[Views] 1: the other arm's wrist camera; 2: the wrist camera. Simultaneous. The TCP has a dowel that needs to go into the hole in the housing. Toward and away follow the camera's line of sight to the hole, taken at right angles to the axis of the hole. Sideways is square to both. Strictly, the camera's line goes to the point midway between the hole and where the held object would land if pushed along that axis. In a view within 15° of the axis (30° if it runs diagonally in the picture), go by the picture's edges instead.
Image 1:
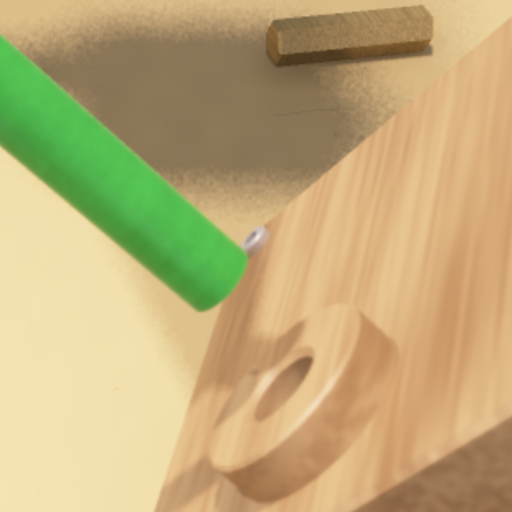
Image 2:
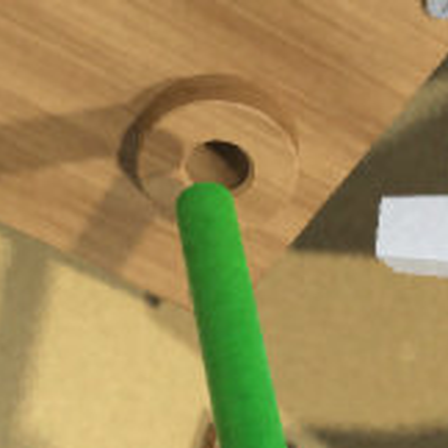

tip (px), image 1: (219, 280)
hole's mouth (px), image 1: (278, 384)
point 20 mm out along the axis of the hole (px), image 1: (129, 256)
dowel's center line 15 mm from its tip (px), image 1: (107, 184)
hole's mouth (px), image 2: (217, 170)
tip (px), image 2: (204, 206)
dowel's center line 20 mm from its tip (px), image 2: (227, 320)
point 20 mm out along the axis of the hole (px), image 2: (212, 278)
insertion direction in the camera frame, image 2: [0.00, -0.81, 0.58]
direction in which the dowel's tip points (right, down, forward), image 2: [-0.16, -0.80, 0.57]
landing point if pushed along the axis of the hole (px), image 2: (207, 146)
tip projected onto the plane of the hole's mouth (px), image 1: (301, 353)
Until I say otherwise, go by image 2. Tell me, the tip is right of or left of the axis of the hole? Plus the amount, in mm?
1.4 mm left
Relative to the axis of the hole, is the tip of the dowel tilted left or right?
left
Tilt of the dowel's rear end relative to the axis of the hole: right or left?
right
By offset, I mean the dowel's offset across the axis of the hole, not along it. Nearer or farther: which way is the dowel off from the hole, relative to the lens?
Nearer
